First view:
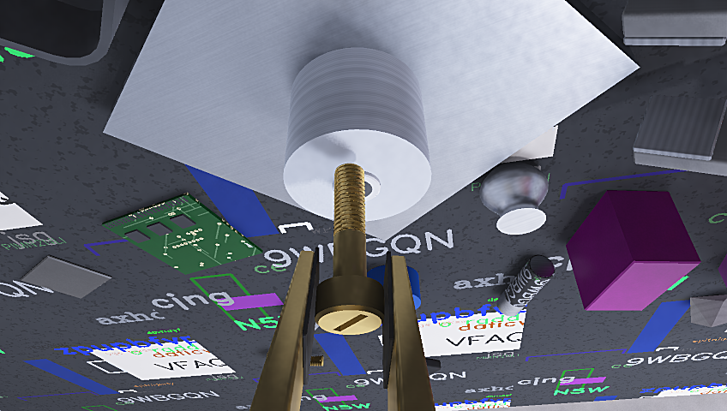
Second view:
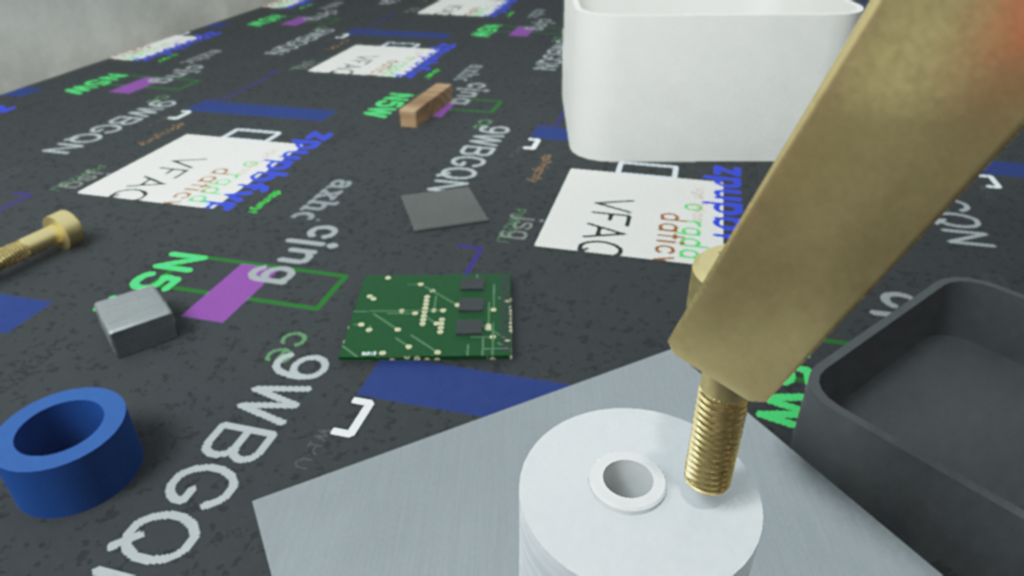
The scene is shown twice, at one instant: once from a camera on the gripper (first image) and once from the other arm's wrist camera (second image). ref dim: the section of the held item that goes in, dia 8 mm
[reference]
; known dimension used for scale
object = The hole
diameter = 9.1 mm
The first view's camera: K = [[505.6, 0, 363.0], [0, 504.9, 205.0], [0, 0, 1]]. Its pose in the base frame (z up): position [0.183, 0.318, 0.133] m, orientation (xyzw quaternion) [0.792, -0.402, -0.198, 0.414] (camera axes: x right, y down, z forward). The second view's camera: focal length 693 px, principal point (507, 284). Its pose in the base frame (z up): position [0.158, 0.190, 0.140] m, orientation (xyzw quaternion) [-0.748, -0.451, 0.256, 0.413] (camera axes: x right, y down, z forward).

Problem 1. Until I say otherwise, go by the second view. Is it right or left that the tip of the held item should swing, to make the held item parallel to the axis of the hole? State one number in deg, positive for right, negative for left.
0
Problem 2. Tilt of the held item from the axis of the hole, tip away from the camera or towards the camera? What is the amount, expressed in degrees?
0 deg
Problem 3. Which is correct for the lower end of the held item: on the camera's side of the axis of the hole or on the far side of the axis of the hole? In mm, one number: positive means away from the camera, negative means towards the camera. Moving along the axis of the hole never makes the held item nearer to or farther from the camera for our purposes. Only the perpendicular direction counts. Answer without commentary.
-0.1
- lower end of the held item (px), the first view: (349, 172)
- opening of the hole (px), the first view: (356, 189)
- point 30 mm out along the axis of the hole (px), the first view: (358, 283)
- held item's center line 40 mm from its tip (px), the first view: (350, 315)
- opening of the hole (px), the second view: (628, 478)
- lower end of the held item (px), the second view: (706, 479)
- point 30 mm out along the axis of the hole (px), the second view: (643, 342)
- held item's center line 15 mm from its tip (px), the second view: (720, 412)
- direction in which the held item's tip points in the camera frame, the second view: [0.01, 0.85, 0.53]
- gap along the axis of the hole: 4.0 mm
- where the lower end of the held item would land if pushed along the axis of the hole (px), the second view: (703, 495)
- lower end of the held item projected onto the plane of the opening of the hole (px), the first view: (349, 160)
